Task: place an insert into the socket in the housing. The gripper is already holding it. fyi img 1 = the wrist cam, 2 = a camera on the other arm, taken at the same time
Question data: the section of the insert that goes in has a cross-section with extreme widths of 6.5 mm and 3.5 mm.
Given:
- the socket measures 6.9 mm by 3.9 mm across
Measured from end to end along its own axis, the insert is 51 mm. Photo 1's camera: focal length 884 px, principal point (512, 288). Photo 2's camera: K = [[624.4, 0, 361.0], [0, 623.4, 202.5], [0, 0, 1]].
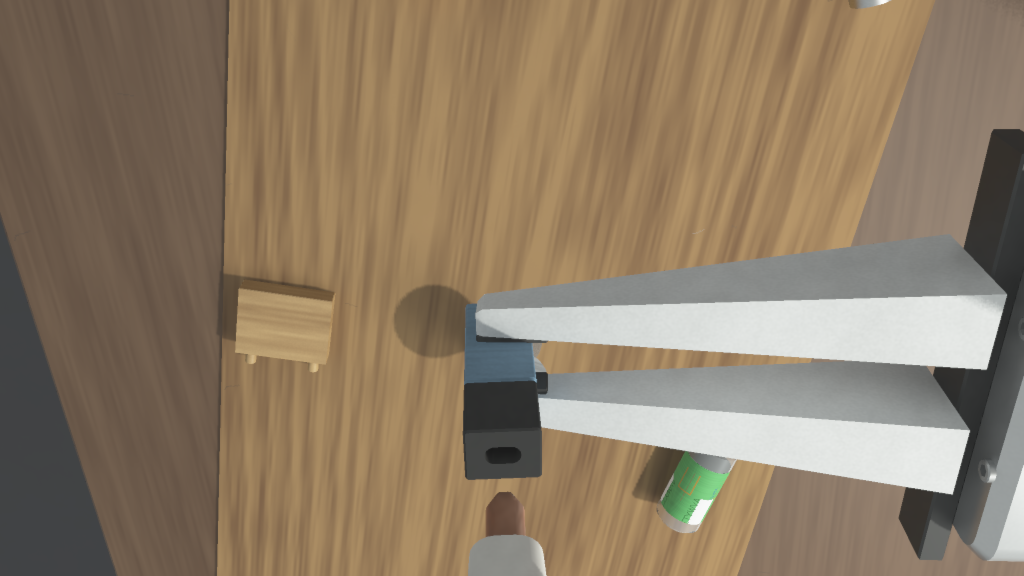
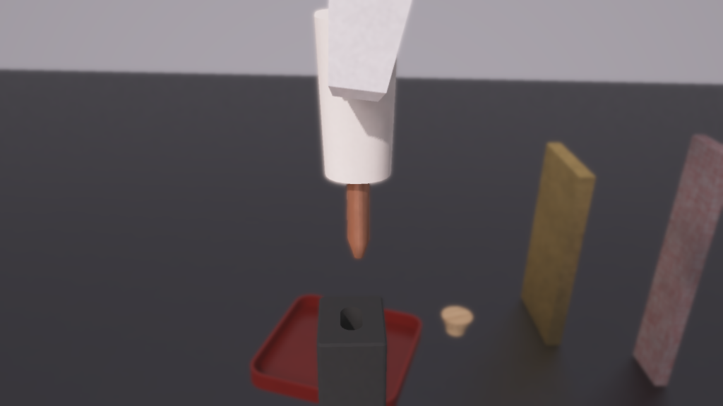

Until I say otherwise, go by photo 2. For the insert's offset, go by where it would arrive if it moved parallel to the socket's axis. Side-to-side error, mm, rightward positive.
1.3 mm
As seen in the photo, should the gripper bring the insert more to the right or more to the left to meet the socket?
It should bring it more to the left.
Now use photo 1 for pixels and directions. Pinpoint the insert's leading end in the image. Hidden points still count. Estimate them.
(504, 495)
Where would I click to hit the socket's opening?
(503, 455)
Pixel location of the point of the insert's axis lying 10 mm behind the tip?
(505, 536)
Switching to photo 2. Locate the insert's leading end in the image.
(358, 254)
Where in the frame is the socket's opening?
(351, 318)
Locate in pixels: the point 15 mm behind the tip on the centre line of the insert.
(357, 168)
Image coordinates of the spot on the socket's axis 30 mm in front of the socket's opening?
(349, 154)
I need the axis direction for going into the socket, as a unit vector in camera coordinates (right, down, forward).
[0.00, 0.91, 0.42]
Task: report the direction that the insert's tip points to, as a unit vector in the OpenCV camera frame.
[0.01, 0.91, 0.41]
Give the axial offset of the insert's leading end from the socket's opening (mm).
12.5
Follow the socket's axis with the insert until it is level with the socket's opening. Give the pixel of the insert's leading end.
(358, 317)
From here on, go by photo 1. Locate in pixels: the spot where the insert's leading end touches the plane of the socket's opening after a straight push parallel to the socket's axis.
(502, 450)
